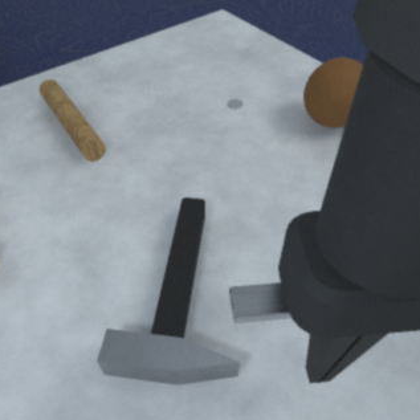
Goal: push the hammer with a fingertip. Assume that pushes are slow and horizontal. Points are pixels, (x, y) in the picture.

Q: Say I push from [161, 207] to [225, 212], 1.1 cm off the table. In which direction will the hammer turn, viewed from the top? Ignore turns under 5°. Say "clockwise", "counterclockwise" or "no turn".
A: clockwise
